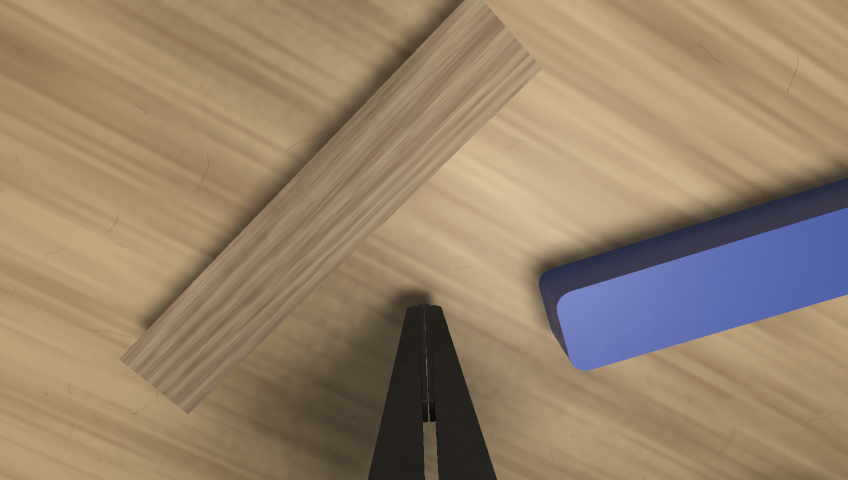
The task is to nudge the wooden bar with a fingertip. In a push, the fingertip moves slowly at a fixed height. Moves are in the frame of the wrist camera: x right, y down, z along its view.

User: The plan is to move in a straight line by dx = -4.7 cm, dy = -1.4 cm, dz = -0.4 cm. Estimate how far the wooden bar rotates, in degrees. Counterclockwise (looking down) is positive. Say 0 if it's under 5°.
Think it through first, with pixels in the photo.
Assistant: The push goes from [424, 314] to [243, 262].
In the photo, it goes mostly left.
The center of mass is at [322, 217].
The push's line passes below the center of mass.
Pushing left, below the center of mass, turns it clockwise.
Answer: -20
